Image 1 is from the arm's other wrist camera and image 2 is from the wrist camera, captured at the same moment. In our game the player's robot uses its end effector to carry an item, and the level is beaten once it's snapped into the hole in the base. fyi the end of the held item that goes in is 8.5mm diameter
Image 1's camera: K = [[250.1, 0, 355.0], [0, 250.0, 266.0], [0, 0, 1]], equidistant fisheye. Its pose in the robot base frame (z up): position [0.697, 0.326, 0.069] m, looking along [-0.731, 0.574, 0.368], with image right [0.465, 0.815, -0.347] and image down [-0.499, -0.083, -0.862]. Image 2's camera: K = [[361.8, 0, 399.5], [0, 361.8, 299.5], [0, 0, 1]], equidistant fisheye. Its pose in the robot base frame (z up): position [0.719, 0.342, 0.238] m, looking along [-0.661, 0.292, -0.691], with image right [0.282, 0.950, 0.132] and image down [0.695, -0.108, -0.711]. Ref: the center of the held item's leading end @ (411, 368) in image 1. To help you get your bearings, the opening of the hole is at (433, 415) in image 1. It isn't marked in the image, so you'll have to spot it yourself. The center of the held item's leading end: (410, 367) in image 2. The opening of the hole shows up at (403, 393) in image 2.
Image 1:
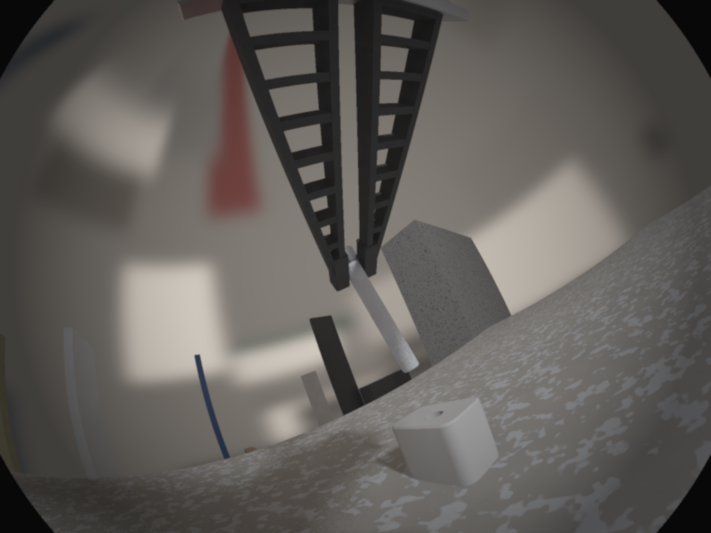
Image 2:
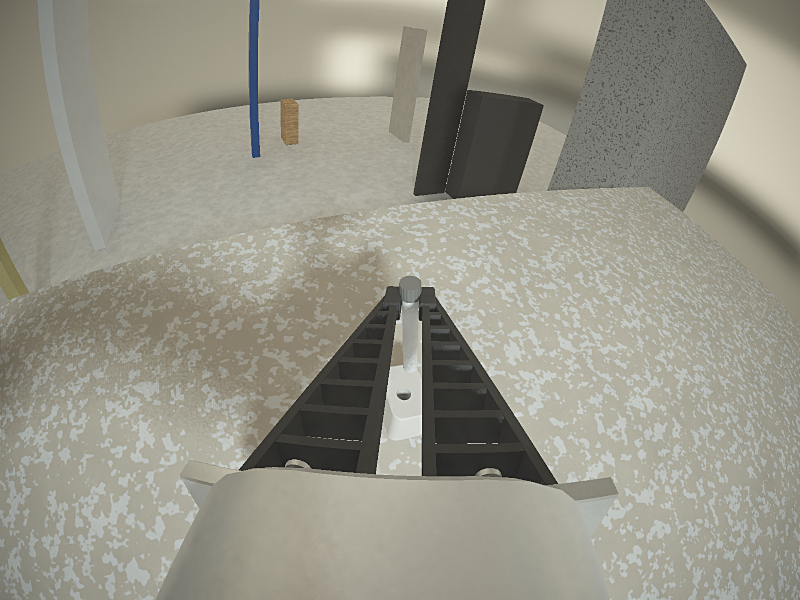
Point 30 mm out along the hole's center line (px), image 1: (410, 358)
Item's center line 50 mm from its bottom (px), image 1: (360, 281)
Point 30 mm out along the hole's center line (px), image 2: (410, 368)
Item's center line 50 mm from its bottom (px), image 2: (410, 310)
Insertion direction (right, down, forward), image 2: [-0.13, 0.71, 0.69]
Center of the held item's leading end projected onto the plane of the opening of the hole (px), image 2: (404, 389)
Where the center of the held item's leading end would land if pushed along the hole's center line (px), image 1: (430, 414)
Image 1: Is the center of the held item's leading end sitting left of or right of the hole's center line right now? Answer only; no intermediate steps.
Left
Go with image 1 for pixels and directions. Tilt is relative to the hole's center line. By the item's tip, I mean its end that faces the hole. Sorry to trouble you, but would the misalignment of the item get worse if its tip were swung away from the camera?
Yes
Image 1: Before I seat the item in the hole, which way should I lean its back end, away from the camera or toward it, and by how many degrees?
Away from the camera, by 3 degrees.
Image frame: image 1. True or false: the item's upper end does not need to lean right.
false
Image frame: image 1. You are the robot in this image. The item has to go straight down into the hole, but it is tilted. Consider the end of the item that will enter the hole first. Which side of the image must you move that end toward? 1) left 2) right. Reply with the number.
1
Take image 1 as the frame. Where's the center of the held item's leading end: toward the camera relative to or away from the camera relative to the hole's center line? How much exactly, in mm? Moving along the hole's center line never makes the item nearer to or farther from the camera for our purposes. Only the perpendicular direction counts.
Away, 3.5 mm
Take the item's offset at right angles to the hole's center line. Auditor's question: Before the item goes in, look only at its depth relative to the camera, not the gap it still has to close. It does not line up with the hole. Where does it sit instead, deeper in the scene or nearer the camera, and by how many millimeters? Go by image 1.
Deeper in the scene, 3.5 mm
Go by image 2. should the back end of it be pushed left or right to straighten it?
right
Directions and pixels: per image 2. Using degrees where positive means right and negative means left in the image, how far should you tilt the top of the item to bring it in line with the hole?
9°
